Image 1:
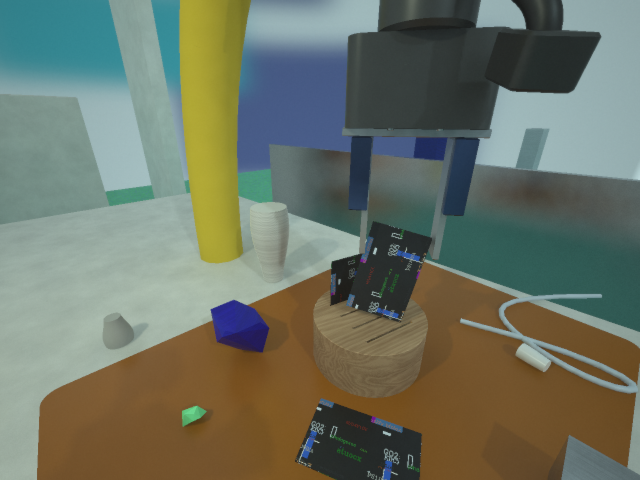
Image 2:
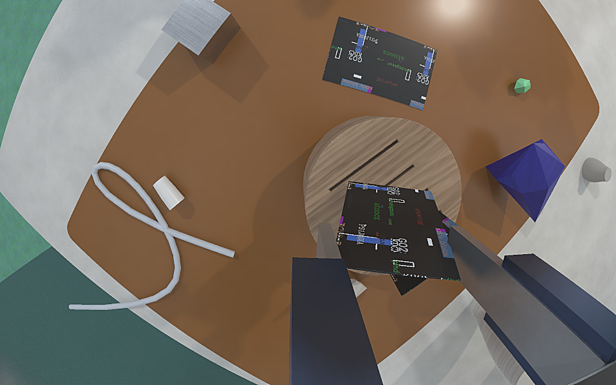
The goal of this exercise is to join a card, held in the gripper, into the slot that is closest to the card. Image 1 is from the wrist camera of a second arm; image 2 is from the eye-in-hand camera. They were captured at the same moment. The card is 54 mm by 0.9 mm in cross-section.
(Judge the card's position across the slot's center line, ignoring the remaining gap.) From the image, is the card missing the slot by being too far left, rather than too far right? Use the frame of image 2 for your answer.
No

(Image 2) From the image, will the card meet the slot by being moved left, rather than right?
Yes

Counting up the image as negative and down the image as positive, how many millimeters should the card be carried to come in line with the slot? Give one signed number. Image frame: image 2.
+4.5 mm

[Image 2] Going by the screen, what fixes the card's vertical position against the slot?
Bring it lower

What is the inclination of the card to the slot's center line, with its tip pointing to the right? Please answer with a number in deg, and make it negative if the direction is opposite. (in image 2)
13.6

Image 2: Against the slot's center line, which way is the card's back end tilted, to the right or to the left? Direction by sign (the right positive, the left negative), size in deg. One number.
-13.6

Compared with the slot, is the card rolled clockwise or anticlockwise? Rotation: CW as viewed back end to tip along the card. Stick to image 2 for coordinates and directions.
Clockwise

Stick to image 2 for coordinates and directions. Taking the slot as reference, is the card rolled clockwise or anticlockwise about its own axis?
Clockwise

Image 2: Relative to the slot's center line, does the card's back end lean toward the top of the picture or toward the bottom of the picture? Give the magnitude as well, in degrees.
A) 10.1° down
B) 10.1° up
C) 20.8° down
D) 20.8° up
A

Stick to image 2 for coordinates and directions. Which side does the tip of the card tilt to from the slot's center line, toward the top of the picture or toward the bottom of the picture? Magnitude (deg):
Up, 10.1°
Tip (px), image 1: (373, 313)
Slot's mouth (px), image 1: (375, 318)
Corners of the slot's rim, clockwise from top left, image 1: (352, 327), (395, 309), (396, 310), (354, 328)
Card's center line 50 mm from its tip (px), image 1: (389, 266)
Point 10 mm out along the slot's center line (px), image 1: (376, 310)
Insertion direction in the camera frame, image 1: [0.00, 0.92, 0.39]
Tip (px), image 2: (390, 186)
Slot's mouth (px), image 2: (381, 190)
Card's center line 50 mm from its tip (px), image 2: (394, 227)
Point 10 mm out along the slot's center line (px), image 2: (385, 194)
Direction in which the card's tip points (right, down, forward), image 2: [0.20, -0.42, 0.89]
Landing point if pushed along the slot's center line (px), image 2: (386, 183)
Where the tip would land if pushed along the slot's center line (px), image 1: (372, 321)
